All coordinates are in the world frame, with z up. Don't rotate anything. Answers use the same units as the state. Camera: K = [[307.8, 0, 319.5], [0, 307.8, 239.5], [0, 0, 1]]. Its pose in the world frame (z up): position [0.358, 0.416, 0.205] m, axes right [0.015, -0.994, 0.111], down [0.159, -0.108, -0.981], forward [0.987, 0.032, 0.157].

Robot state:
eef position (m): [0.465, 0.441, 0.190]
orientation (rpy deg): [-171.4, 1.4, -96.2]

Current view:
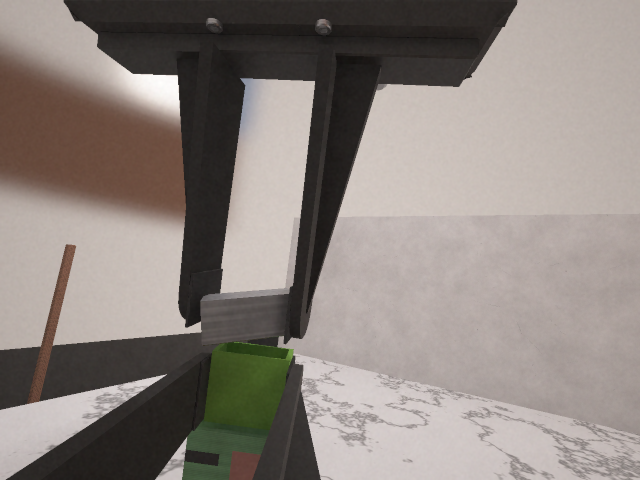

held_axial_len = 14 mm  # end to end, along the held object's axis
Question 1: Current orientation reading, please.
[-171.4, 1.4, -96.2]
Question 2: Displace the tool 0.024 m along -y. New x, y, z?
[0.465, 0.417, 0.190]
